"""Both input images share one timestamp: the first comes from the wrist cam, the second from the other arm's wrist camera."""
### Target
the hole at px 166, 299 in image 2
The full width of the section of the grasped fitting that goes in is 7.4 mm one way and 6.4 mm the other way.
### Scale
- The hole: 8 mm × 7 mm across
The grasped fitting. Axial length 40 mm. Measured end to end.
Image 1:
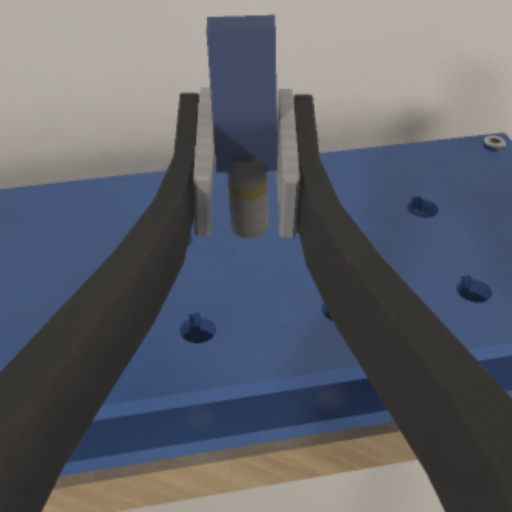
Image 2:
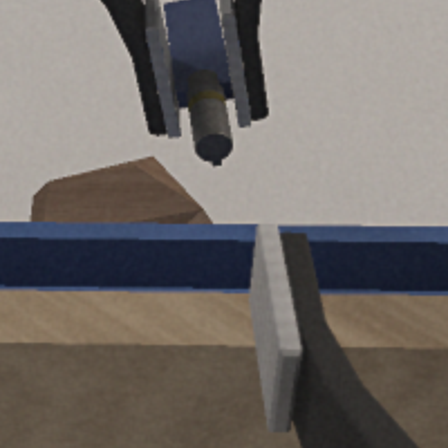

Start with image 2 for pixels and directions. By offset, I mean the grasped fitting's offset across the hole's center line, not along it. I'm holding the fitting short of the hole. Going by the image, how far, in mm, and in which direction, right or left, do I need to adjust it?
9 mm, left

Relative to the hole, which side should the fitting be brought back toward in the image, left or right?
Left

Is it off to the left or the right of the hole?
right

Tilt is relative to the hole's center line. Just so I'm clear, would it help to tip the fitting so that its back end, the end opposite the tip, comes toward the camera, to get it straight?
No

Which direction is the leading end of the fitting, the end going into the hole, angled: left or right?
right

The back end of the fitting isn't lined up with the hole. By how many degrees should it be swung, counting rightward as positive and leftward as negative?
+3°

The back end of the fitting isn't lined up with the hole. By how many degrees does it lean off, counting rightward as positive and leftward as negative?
-3°

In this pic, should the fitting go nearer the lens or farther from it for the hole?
Farther

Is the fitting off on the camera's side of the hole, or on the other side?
the camera's side

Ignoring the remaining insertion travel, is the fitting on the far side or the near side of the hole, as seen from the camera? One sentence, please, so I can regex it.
It is on the near side.
